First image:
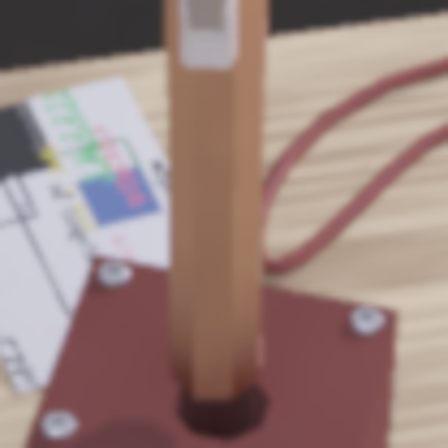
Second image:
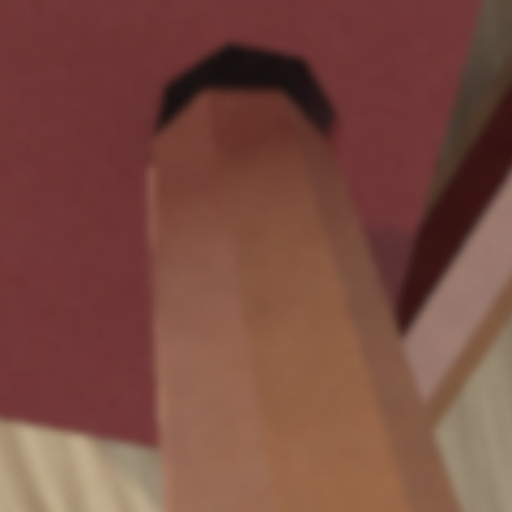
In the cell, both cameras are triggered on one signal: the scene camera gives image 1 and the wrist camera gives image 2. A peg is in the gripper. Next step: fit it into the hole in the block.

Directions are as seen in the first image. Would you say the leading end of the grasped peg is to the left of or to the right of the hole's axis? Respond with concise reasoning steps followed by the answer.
Tip at (215, 368), hole at (221, 404)
Gap along the axis ≈ 9.0 mm
Pushed straight in, it lands at (215, 400)
Its miss has a component of 6.4 px to the left
Scale that way ≈ 5.24 px/mm
Offset = 6.4 / 5.24 = 1.2 mm
So: Left
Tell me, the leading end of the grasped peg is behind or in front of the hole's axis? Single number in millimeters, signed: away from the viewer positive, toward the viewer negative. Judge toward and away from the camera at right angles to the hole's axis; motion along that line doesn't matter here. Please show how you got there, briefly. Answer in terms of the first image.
The first image: tip at (215, 368), hole at (221, 404)
The second image: tip at (239, 178), hole at (245, 139)
Let g be the gap along the axis, d the offset away from the first image's camera, and s the offset to the right in the first image
s ≈ -1.2 mm
In the first image it looks 6.8 mm out along the axis: 0.67 g + 0.74 d = 6.8
In the second image it looks -1.3 mm across the axis (right is positive): -0.98 d + 0.21 s = -1.3
Solving: g = 9.0 mm, d = 1.1 mm
So: 1.1
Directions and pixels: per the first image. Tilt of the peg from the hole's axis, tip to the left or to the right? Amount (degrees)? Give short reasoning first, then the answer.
Tip at (215, 368)
50 mm back along its center line: (216, 177)
If it were straight, that would be at (216, 177)
The difference has a component of 0.0 px to the right
At about 5.67 px/mm, that's 0.0 / 5.67 = 0.0 mm
Its back end leans asin(0.0 / 50) = 0° that way
So: 0°
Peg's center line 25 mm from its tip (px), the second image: (256, 265)
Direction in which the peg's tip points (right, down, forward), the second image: [-0.02, -0.48, 0.88]
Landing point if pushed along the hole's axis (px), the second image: (234, 152)
